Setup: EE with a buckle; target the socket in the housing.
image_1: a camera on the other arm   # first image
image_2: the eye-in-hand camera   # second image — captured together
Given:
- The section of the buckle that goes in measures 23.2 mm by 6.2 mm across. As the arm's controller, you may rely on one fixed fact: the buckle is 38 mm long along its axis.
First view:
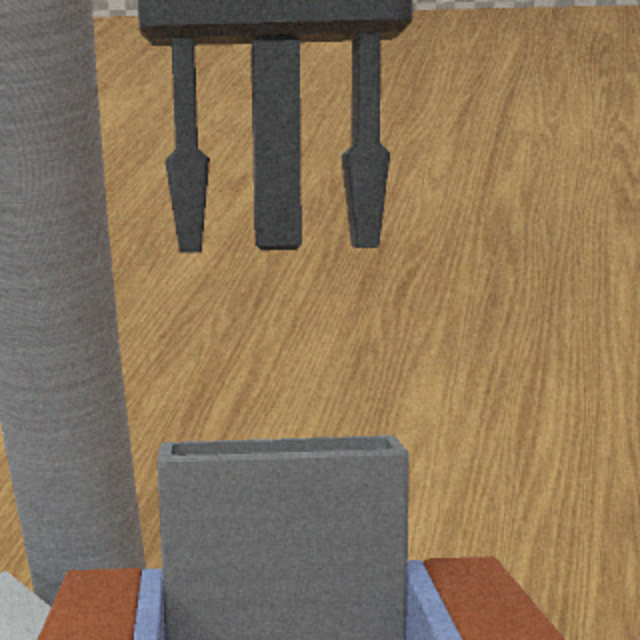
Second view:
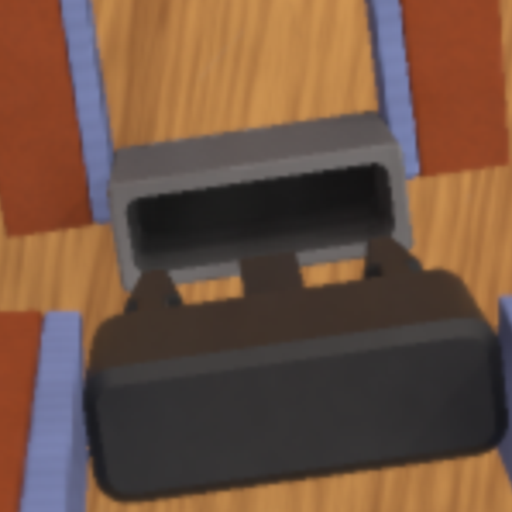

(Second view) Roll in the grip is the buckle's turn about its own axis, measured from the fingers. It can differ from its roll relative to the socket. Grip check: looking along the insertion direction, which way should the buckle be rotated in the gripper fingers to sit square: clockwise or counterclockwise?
Clockwise
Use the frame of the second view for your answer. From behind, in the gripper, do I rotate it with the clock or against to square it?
with
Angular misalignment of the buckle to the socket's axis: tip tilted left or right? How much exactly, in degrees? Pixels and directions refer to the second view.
0°
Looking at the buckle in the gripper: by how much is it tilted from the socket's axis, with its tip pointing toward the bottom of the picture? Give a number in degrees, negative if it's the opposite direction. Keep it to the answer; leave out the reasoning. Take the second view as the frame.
0
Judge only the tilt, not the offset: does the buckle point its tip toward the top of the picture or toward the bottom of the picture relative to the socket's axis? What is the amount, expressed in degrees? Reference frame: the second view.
0°
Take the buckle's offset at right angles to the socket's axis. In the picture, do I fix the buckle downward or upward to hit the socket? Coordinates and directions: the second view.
Fix it upward in the picture.
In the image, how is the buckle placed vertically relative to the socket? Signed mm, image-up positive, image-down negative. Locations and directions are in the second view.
-2.3 mm
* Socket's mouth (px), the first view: (280, 446)
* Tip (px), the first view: (277, 249)
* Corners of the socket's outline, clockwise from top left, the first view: (172, 443), (385, 436), (394, 448), (170, 455)
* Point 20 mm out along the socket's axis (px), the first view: (278, 257)
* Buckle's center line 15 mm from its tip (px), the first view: (275, 97)
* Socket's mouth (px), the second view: (260, 219)
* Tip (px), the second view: (271, 291)
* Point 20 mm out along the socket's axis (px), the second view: (269, 262)
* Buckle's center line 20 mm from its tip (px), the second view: (282, 349)
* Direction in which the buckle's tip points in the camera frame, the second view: [0.02, -0.26, 0.97]
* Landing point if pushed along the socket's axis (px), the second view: (262, 243)
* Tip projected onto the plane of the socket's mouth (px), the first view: (280, 442)
